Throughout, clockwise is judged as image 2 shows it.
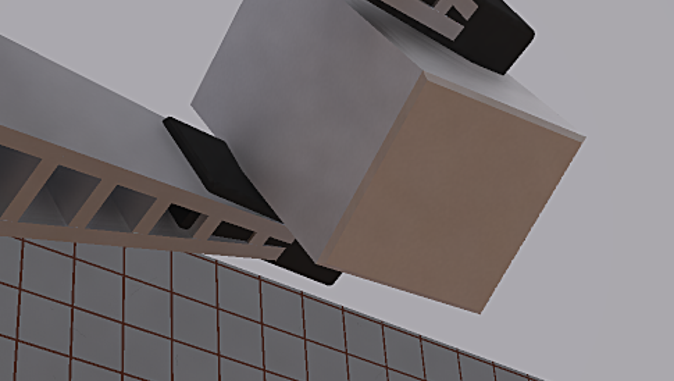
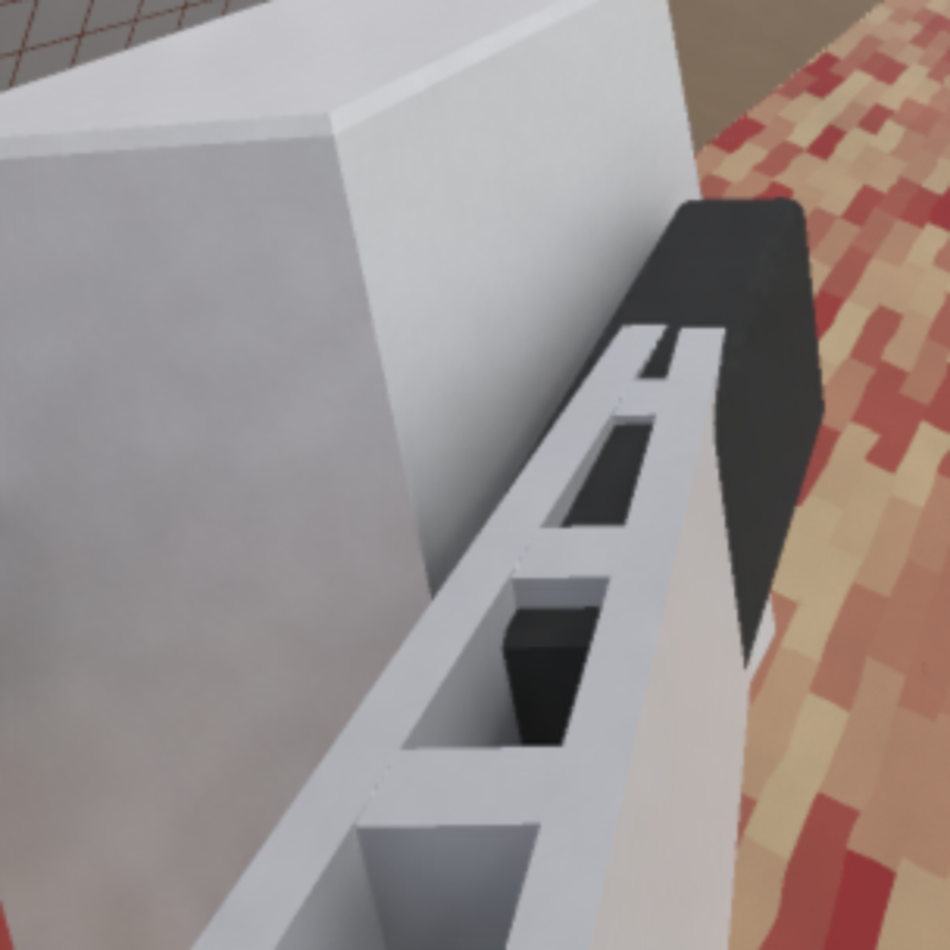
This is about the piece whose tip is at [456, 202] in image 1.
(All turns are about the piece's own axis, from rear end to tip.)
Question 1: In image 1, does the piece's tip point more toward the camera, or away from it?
Toward
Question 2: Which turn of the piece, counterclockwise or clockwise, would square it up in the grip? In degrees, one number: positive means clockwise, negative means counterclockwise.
-8
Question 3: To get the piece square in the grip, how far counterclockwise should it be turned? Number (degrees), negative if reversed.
+8
